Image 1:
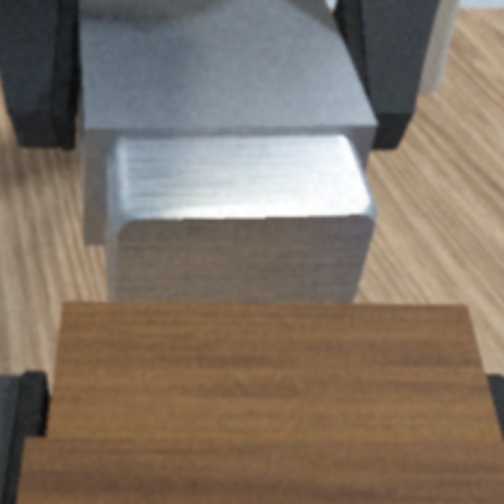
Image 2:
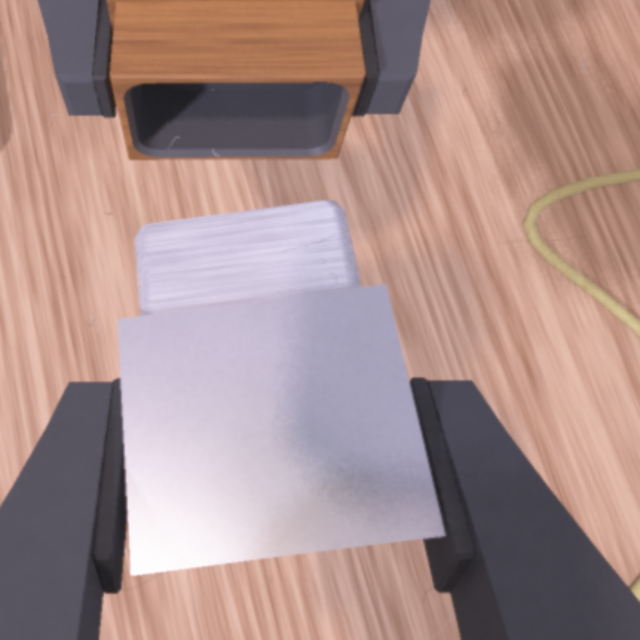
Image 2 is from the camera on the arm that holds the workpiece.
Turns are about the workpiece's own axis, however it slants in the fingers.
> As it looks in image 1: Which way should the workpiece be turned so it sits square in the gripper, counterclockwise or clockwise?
counterclockwise
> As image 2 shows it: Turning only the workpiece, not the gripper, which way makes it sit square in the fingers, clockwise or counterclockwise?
clockwise
